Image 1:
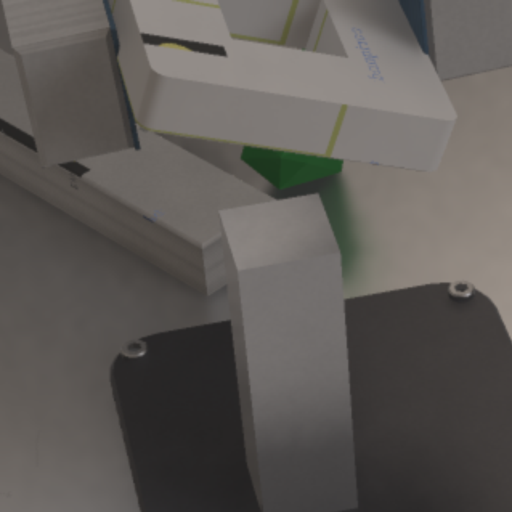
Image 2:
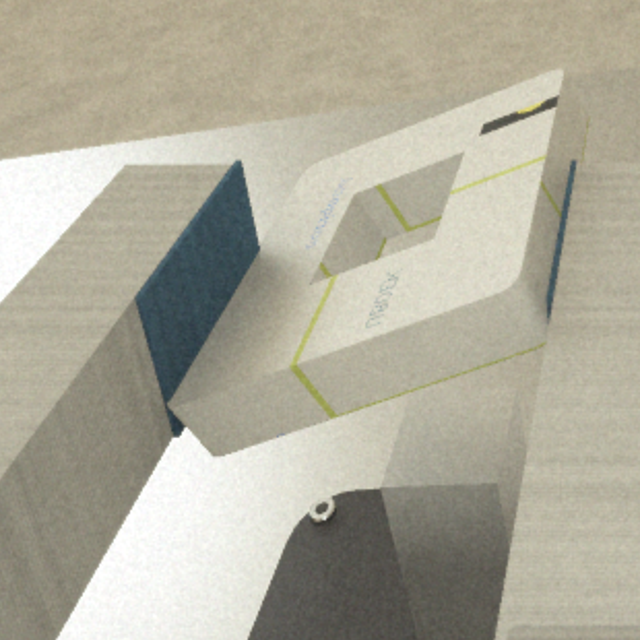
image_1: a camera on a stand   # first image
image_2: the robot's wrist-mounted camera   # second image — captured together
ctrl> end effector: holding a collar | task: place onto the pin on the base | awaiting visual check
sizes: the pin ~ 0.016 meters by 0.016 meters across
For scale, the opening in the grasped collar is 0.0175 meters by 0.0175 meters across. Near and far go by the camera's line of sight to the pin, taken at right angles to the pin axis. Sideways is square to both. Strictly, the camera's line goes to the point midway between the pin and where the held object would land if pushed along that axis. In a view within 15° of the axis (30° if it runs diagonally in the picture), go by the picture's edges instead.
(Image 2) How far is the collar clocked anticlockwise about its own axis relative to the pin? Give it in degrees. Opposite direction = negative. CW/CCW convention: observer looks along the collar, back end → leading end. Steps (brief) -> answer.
Across its leading end, its midline runs from (281, 316) to (576, 208)
Matched to the pin, that would run from (281, 316) to (576, 208)
So it's rolled about 0°
Final answer: 0
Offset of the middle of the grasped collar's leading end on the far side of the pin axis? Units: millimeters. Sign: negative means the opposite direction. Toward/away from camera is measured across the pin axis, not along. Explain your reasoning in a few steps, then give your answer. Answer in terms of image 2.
Image 2: leading end at (425, 263), pin at (452, 434)
Image 1: leading end at (261, 70), pin at (278, 231)
Let g be the gap along the axis, d the offset away from image 2's camera, and s the offset to the right in image 2
s ≈ 0.9 mm
In image 2 it looks 20.8 mm out along the axis: 0.68 g + 0.74 d = 20.8
In image 1 it looks 23.4 mm out along the axis: 0.81 g - 0.51 d - 0.3 s = 23.4
Solving: g = 29.7 mm, d = 0.8 mm
Final answer: 0.8
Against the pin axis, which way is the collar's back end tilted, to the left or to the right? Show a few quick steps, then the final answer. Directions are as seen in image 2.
Leading end at (425, 263)
10 mm back along its center line: (386, 207)
If it were straight, that would be at (413, 202)
The difference has a component of 27.3 px to the left
At about 8.23 px/mm, that's 27.3 / 8.23 = 3.3 mm
Its back end leans asin(3.3 / 10) = 19° that way, so its leading end points to the right
Final answer: Left
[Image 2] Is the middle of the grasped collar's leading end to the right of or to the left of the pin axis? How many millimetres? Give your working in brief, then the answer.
Leading end at (425, 263), pin at (452, 434)
Gap along the axis ≈ 29.9 mm
Pushed straight on, it lands at (457, 427)
Its miss has a component of 6.7 px to the right
Scale that way ≈ 7.39 px/mm
Offset = 6.7 / 7.39 = 0.9 mm
Final answer: 0.9 mm right
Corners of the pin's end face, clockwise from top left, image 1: (218, 210), (318, 193), (340, 252), (237, 270)
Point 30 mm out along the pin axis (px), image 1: (263, 65)
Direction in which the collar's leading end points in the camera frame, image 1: [-0.30, 0.76, 0.58]
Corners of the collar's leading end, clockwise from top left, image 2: (336, 208), (591, 111), (555, 344), (205, 464)
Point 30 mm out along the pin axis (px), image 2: (418, 269)
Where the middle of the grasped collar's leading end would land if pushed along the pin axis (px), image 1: (276, 235)
